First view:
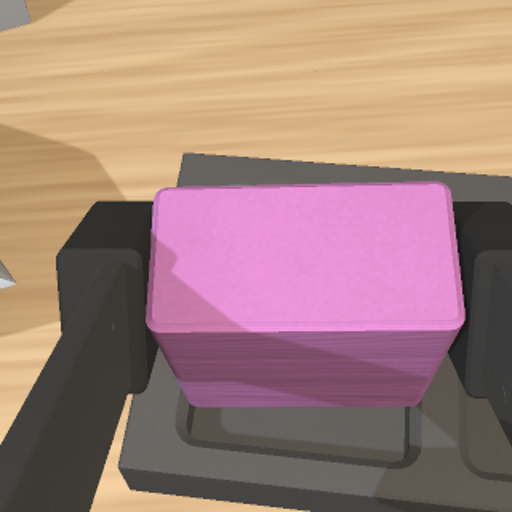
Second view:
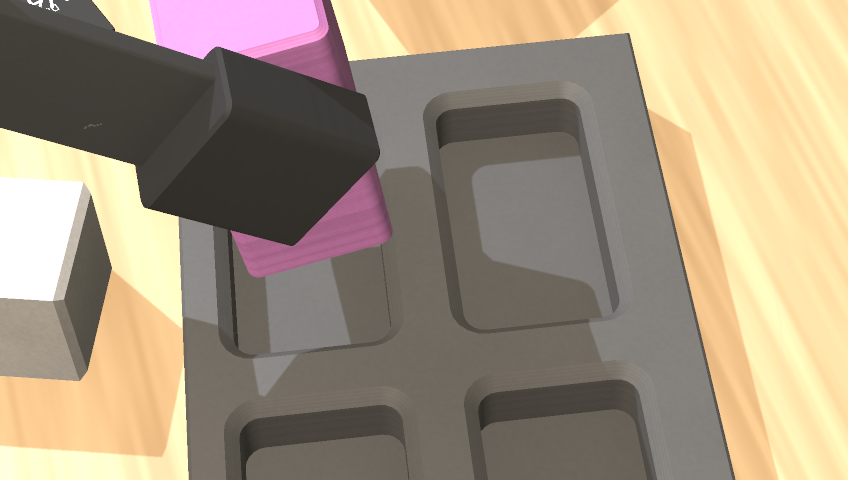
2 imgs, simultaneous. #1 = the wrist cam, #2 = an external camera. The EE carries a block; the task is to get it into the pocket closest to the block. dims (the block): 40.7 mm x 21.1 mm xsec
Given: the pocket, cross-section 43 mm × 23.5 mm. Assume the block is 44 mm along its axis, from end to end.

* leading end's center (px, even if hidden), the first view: (302, 349)
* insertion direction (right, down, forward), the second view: [0.03, 0.59, 0.81]
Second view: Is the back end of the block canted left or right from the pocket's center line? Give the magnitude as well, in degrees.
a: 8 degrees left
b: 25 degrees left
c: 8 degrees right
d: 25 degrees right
a
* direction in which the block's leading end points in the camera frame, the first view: [0.07, 0.44, 0.89]
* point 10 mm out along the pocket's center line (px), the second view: (297, 184)
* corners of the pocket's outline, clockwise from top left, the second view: (220, 124), (365, 109), (392, 332), (233, 349)
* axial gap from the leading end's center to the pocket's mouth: 16.5 mm
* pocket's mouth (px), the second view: (302, 224)
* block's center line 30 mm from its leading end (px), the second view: (248, 18)
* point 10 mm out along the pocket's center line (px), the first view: (301, 368)
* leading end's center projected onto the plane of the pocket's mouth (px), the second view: (308, 223)
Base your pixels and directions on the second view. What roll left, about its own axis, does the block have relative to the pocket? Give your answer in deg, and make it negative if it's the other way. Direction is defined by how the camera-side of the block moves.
-6
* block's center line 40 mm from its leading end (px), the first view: (301, 264)
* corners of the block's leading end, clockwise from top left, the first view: (197, 300), (407, 297), (415, 402), (193, 402)
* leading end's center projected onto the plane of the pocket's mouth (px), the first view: (300, 384)
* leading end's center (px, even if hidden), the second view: (299, 156)
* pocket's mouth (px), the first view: (300, 388)
